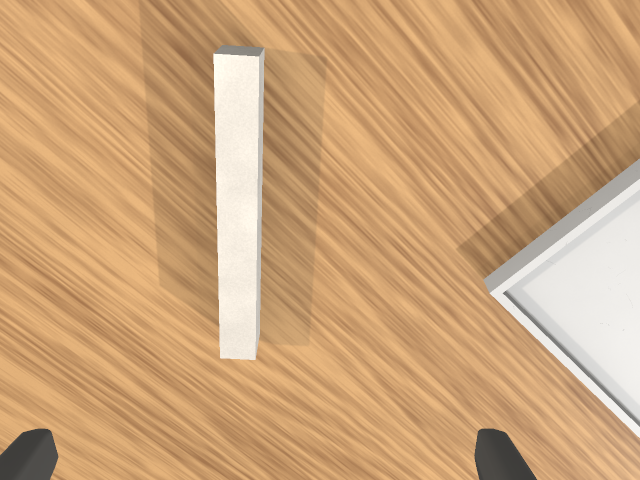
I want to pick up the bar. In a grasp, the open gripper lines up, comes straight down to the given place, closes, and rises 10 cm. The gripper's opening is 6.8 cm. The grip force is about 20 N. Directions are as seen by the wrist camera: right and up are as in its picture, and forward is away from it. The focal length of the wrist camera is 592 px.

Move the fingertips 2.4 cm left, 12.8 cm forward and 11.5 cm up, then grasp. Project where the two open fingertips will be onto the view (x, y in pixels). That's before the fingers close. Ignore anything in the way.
(142, 22) and (322, 20)

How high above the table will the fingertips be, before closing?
0.9 cm

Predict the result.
The fingers miss it, and close on air.
